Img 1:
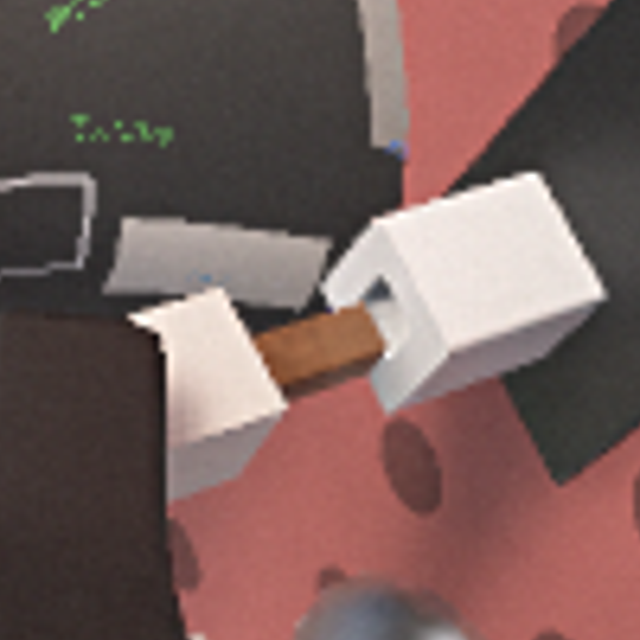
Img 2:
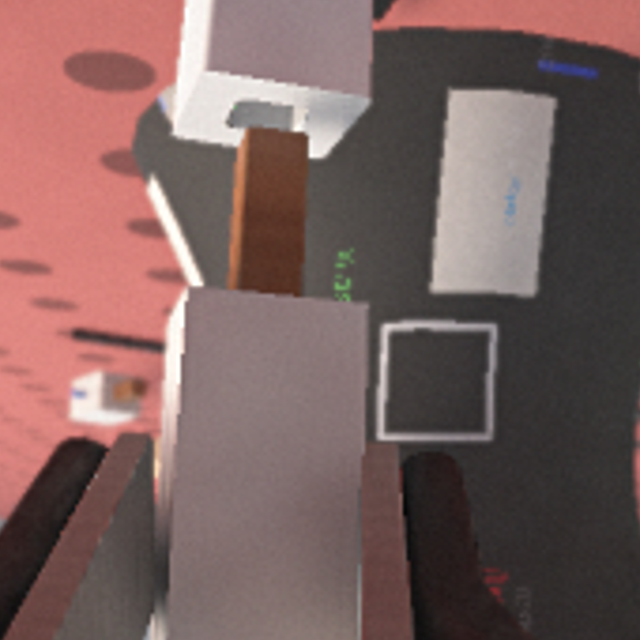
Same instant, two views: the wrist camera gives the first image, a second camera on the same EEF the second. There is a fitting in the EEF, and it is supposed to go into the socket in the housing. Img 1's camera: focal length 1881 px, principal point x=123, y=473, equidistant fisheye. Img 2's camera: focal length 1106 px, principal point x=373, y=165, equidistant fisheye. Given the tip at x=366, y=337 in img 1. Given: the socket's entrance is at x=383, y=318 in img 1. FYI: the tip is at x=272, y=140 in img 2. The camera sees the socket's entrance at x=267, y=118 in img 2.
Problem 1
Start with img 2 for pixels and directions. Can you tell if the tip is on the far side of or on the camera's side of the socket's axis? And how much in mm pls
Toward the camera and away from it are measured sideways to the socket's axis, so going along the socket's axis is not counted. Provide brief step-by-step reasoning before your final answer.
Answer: Img 2: tip at x=272, y=140, socket at x=267, y=118
Img 1: tip at x=366, y=337, socket at x=383, y=318
Let g be the gap along the axis, d the offset away from img 2's camera, and s the offset to the right in img 2
s ≈ 0.5 mm
In img 2 it looks 1.6 mm out along the axis: 0.92 g + 0.4 d = 1.6
In img 1 it looks 1.0 mm across the axis (down is positive): -0.86 d + 0.5 s = 1.0
Solving: g = 2.1 mm, d = -0.9 mm
Final answer: camera's side, 0.9 mm
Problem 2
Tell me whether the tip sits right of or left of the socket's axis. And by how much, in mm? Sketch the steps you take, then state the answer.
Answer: Tip at x=272, y=140, socket at x=267, y=118
Gap along the axis ≈ 2.1 mm
Pushed straight in, it lands at x=274, y=113
Its miss has a component of 7.3 px right
Scale that way ≈ 13.33 px/mm
Offset = 7.3 / 13.33 = 0.5 mm
Final answer: right, 0.5 mm
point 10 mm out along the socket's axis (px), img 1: x=281, y=352
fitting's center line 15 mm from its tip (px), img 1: x=208, y=391
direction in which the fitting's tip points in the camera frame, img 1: [0.86, -0.31, 0.40]
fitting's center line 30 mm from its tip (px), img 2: x=252, y=556
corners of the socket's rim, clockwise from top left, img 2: x=240, y=98, x=311, y=110, x=291, y=136, x=224, y=126
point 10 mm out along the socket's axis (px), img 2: x=259, y=245
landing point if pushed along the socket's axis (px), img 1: x=387, y=330
